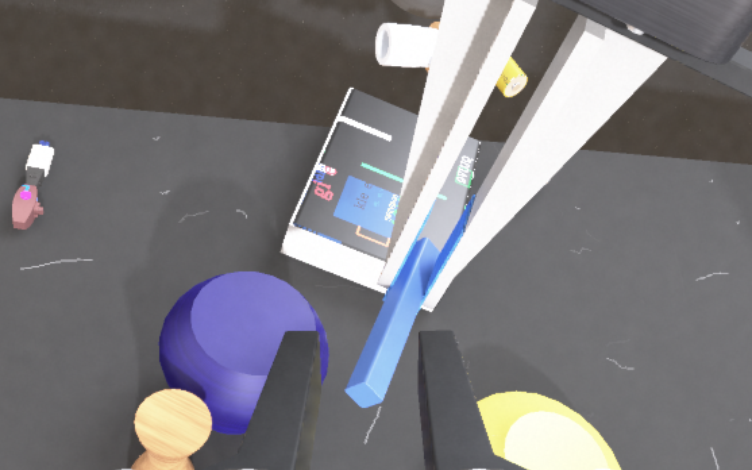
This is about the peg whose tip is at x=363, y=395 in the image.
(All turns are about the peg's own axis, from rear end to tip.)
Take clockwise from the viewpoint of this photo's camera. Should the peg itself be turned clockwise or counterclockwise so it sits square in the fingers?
counterclockwise

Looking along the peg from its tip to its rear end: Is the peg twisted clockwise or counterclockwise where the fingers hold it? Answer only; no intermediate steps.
clockwise

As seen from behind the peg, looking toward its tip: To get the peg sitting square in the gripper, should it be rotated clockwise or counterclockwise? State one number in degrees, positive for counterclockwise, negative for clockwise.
-29

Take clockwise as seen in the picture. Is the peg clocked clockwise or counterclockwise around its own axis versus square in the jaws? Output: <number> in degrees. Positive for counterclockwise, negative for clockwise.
-29
